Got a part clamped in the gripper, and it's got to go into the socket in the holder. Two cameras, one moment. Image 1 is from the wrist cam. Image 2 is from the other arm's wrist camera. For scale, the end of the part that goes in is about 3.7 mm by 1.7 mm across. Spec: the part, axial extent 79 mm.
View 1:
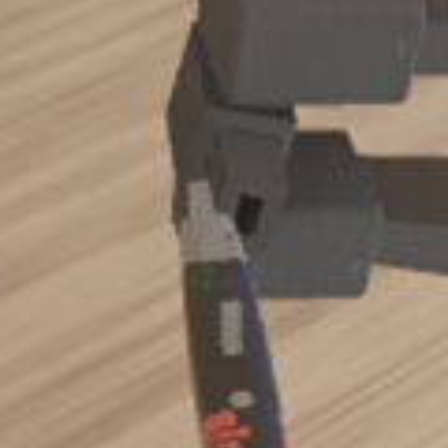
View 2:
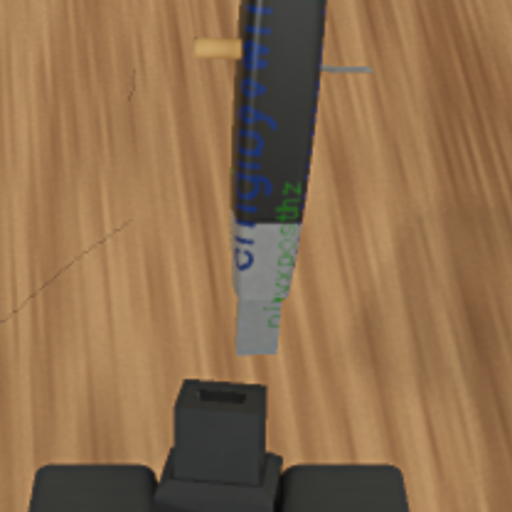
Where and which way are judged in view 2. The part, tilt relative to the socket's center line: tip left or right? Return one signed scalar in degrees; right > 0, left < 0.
-3
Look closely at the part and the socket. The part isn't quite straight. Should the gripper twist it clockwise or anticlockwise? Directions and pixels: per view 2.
clockwise
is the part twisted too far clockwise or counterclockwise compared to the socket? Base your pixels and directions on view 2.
counterclockwise
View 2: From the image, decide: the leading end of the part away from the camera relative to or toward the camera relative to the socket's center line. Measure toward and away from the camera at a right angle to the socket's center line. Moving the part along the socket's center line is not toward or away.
away
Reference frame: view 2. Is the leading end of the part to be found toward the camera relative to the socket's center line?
no
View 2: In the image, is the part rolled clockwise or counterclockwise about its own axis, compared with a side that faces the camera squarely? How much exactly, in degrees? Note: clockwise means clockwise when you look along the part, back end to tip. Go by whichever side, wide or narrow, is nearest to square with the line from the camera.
Unclear from this view: somewhere between 8° counterclockwise and 36° counterclockwise. A closer look or another angle would help.
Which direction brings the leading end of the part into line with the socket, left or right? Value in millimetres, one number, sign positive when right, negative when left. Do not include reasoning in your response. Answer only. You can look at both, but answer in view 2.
-3
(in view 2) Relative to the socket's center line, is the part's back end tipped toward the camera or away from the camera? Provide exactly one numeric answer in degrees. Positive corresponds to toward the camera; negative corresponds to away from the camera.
0
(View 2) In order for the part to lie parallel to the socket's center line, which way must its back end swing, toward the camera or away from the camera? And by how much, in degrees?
0°
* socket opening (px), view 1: (247, 215)
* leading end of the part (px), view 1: (199, 199)
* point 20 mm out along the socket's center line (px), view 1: (274, 361)
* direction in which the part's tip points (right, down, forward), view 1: [-0.14, -0.63, 0.77]
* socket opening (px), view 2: (221, 395)
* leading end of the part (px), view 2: (255, 351)
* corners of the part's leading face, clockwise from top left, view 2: (233, 347), (273, 346), (277, 354), (236, 355)
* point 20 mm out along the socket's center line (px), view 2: (225, 181)
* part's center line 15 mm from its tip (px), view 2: (267, 195)
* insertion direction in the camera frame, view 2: [-0.02, 0.91, 0.41]
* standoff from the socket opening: 2 mm
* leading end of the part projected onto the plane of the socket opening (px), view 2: (254, 371)
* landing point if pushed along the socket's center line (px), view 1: (196, 184)
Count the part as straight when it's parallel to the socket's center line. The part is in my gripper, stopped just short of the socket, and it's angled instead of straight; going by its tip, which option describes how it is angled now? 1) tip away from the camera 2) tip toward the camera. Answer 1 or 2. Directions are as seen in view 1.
1
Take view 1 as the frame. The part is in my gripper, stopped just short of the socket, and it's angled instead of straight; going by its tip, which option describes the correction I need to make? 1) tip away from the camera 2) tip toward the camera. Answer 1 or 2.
2
